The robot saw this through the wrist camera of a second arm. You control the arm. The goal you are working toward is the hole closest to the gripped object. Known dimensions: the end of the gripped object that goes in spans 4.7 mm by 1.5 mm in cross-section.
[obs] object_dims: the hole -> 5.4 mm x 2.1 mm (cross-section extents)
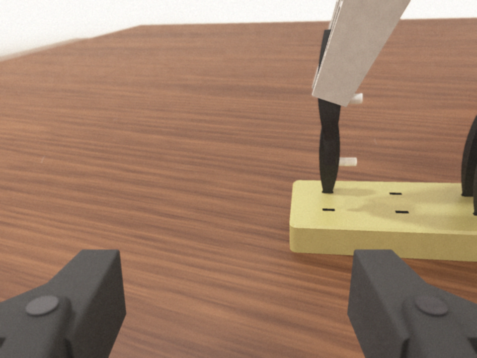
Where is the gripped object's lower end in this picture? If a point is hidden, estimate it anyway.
(330, 164)
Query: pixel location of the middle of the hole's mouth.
(328, 209)
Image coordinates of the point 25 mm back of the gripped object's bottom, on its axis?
(329, 103)
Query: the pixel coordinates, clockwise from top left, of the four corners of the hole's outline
(322, 208), (334, 208), (335, 211), (322, 210)
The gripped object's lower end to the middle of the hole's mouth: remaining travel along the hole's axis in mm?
22 mm
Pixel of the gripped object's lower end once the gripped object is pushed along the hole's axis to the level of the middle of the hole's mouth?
(328, 209)
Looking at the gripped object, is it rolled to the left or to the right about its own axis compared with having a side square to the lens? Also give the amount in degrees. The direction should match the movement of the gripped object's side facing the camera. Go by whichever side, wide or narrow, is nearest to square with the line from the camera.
Can't tell exactly from this view: somewhere between 33.0 degrees left and 6.0 degrees right. A closer look or another angle would help.
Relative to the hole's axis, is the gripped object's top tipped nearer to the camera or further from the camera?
Further
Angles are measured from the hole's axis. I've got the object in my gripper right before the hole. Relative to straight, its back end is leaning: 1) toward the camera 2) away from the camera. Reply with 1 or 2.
2
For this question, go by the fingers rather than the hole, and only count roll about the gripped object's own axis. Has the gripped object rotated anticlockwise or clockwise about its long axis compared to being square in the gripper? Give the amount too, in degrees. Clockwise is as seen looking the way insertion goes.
Unclear from this view: probably between 17.0 degrees clockwise and 22.0 degrees anticlockwise. A closer look or another angle would help.
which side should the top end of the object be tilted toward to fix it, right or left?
right
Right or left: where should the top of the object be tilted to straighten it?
right
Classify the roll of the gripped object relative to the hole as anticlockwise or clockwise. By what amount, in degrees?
Can't tell exactly from this view: somewhere between 26.0 degrees clockwise and 14.0 degrees anticlockwise. A closer look or another angle would help.
